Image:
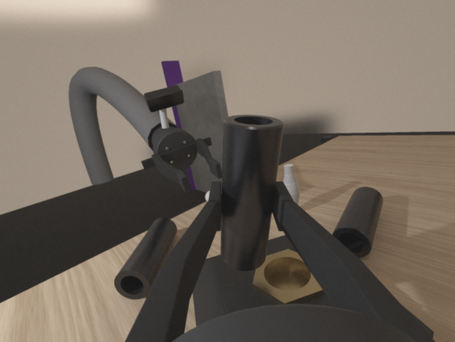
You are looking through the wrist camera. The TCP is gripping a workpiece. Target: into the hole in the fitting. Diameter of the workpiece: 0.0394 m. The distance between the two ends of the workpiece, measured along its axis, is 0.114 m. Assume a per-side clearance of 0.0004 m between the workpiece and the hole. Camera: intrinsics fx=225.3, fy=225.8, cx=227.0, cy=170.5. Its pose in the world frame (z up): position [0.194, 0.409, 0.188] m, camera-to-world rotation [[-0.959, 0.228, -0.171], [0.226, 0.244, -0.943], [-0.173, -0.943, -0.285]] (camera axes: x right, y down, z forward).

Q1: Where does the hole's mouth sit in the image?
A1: x=286, y=272
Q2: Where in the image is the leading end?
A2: x=243, y=252
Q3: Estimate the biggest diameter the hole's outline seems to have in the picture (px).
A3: 47 px
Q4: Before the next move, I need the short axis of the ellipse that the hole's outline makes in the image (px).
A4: 33 px
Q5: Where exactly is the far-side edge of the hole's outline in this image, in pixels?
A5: x=282, y=257
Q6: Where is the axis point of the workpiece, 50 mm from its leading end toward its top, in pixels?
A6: x=246, y=203
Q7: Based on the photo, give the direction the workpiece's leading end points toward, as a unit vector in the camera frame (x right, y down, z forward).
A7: [-0.03, 0.91, 0.42]
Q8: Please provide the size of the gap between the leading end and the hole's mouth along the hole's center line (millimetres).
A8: 26 mm
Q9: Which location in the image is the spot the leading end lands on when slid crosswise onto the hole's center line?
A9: x=283, y=247
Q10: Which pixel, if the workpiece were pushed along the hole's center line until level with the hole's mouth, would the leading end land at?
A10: x=247, y=276
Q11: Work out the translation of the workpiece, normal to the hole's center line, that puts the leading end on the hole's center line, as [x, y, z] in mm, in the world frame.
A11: [-33.5, 9.6, 0.0]
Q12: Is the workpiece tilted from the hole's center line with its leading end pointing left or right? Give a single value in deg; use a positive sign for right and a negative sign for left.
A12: -12.1
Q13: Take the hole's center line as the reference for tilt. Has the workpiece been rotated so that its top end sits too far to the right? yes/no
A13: yes
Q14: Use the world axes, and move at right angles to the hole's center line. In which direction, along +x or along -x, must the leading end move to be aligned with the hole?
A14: -x
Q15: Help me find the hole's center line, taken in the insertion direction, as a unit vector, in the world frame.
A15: [0.00, 0.00, -1.00]
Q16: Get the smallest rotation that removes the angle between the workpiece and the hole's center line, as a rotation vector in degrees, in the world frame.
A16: [10, 10, 0]
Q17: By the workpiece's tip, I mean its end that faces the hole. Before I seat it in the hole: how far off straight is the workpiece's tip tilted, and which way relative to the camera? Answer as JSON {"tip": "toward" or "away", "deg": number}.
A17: {"tip": "away", "deg": 7.4}
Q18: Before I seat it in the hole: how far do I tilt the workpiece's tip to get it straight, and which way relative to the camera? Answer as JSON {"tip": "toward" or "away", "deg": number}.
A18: {"tip": "toward", "deg": 7.4}
